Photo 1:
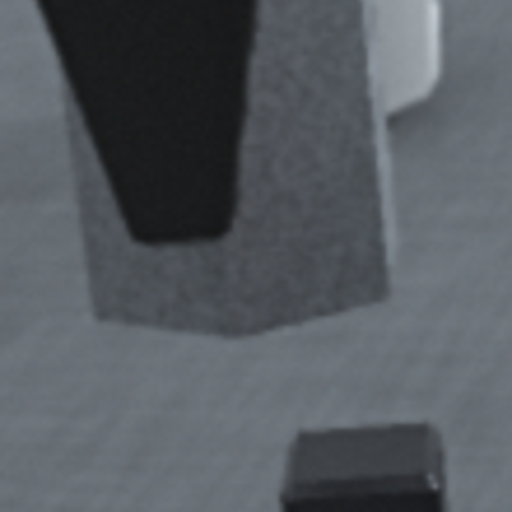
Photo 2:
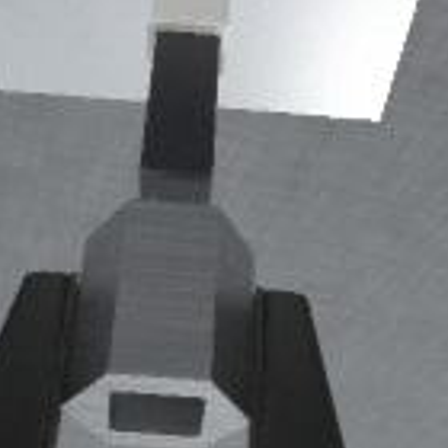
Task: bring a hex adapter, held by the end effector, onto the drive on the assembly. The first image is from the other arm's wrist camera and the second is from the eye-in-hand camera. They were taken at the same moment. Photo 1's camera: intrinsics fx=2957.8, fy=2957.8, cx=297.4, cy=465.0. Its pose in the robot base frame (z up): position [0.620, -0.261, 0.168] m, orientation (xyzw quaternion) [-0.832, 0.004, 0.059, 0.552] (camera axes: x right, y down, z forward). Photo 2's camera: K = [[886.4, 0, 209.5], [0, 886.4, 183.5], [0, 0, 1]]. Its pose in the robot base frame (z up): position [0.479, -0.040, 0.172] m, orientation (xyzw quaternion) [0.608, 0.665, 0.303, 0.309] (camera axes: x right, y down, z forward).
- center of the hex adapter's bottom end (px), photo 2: (170, 245)
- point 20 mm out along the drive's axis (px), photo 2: (166, 296)
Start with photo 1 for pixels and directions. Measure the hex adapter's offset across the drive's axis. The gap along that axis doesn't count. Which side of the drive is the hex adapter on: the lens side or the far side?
the far side
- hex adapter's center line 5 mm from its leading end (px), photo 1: (242, 221)
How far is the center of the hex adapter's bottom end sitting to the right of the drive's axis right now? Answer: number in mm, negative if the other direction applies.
-7.4
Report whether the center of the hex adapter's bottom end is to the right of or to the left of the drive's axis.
left
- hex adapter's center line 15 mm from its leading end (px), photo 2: (163, 328)
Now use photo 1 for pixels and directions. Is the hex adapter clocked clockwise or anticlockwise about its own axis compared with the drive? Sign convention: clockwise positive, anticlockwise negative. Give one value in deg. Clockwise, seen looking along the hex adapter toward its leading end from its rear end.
+1
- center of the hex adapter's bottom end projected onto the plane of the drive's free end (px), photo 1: (269, 457)
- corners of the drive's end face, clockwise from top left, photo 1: (298, 431), (428, 421), (426, 473), (290, 482)
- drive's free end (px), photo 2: (174, 198)
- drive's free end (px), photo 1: (360, 451)
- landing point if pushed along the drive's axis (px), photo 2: (177, 171)
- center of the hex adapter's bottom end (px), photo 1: (249, 282)
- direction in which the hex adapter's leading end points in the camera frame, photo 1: [0.10, 0.92, 0.38]
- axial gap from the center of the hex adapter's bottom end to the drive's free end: 15.0 mm
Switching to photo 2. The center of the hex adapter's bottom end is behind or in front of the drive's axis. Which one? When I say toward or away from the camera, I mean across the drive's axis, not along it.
in front
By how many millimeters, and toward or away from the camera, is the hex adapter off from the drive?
7.4 mm toward the camera.
